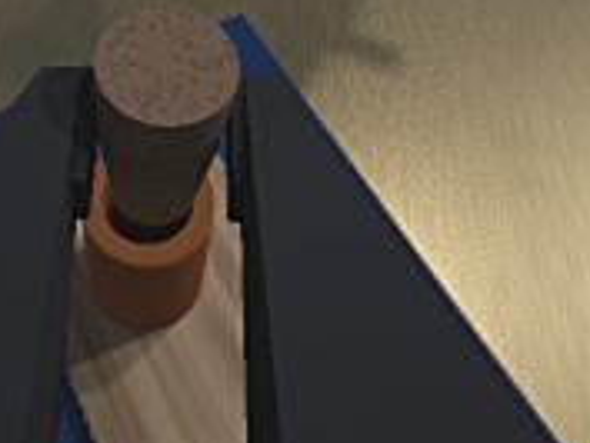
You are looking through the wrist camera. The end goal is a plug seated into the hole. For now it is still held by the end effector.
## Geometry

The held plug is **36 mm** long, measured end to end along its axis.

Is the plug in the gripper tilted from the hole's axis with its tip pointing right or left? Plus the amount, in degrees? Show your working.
Tip at (153, 182)
30 mm back along its center line: (164, 87)
If it were straight, that would be at (157, 87)
The difference has a component of 6.9 px right
At about 6.61 px/mm, that's 6.9 / 6.61 = 1.0 mm
Its rear end leans asin(1.0 / 30) = 2° that way, so its tip points left
So: 2° left
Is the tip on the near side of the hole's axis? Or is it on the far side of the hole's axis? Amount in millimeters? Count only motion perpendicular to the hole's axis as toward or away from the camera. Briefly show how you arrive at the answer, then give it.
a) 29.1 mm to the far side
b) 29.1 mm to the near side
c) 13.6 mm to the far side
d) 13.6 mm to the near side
Tip at (153, 182), hole at (148, 199)
Gap along the axis ≈ 34.4 mm
Pushed straight in, it lands at (150, 261)
Its miss has a component of 61.3 px to the near side
Scale that way ≈ 4.51 px/mm
Offset = 61.3 / 4.51 = 13.6 mm
So: d
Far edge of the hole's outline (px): (149, 157)
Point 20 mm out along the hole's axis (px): (149, 154)
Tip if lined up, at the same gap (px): (150, 116)
